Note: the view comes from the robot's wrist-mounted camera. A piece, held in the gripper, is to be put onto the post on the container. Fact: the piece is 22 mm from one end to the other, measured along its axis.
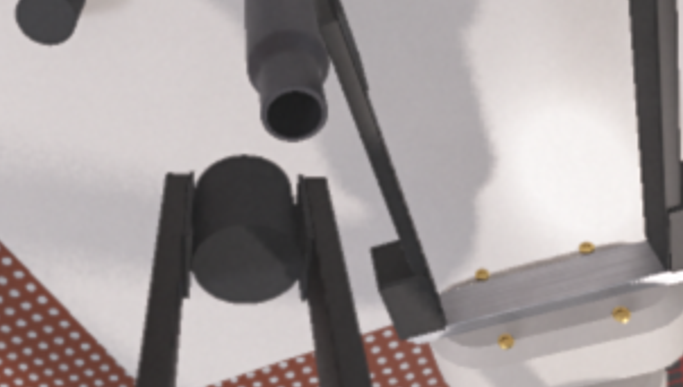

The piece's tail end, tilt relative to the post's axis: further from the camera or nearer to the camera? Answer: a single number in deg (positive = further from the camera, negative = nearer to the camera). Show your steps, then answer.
Leading end at (243, 193)
20 mm back along its center line: (246, 258)
If it were straight, that would be at (244, 258)
The difference has a component of 0.1 px further from the camera
At about 3.8 px/mm, that's 0.1 / 3.8 = 0.0 mm
Its tail end leans asin(0.0 / 20) = 0° that way
Answer: 0
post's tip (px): (294, 115)
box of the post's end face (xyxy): [260, 85, 328, 142]
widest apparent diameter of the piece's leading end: 98 px
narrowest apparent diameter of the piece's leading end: 76 px
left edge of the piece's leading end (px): (194, 197)
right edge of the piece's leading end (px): (292, 189)
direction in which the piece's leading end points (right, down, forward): [-0.03, -0.60, 0.80]
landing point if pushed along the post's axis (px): (241, 120)
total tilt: 1°
